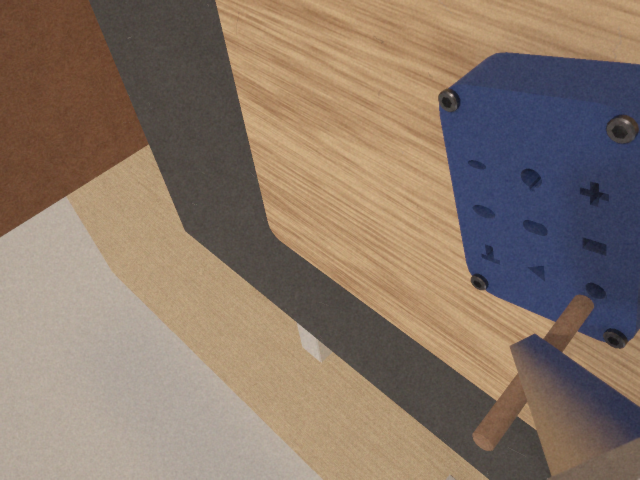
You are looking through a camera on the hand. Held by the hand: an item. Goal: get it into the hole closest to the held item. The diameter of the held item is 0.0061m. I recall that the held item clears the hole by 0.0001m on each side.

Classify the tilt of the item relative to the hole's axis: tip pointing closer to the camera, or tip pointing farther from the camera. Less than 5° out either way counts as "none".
none
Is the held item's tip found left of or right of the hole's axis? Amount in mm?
Left, 0.5 mm
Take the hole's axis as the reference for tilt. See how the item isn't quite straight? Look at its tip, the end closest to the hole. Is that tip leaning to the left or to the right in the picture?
Left
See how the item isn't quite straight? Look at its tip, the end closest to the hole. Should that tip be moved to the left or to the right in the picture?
Right
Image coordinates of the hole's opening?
[594, 292]
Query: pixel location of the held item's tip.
[584, 301]
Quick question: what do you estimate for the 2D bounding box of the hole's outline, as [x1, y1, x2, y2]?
[584, 284, 604, 300]
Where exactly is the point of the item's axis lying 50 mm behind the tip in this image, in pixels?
[495, 424]
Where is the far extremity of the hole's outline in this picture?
[590, 297]
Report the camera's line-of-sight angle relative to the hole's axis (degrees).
52°
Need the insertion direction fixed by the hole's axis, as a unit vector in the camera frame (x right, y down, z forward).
[0.70, -0.58, 0.42]
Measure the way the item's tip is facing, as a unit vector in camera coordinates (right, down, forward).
[0.67, -0.59, 0.46]
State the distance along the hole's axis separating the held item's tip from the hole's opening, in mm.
5.6 mm
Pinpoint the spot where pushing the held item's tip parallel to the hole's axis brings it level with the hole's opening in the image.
[594, 289]
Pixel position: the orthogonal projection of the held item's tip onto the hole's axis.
[585, 303]
